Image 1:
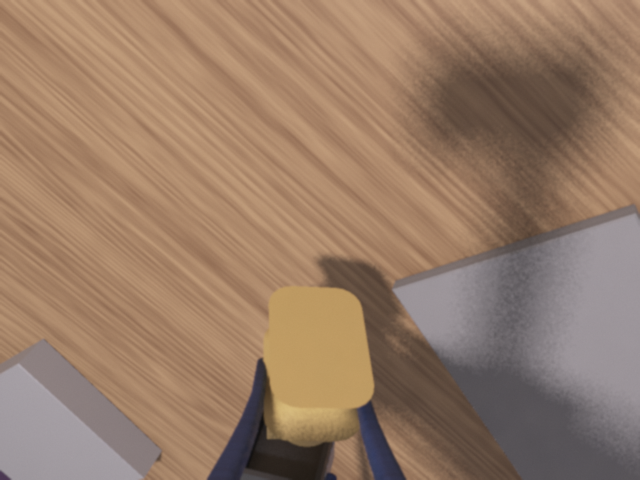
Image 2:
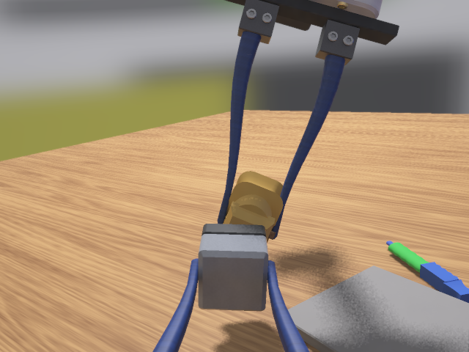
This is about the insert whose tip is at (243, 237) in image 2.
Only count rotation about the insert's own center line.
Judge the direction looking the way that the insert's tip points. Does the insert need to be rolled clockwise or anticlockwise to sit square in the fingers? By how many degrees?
5° clockwise
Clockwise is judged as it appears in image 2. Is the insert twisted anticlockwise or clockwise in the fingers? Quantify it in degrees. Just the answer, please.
5° clockwise
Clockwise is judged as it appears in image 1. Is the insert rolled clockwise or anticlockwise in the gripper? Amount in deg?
5° anticlockwise
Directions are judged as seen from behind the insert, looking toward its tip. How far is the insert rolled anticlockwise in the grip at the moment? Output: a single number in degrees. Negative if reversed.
+5
